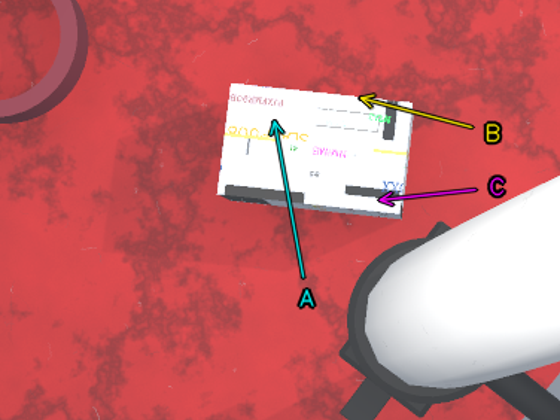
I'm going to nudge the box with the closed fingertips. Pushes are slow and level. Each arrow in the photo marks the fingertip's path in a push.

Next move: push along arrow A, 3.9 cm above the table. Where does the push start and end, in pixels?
From (303, 277) to (274, 121)

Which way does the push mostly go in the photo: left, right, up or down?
up

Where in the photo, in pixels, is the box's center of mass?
(318, 153)

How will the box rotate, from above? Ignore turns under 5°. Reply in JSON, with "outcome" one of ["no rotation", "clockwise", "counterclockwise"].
{"outcome": "clockwise"}
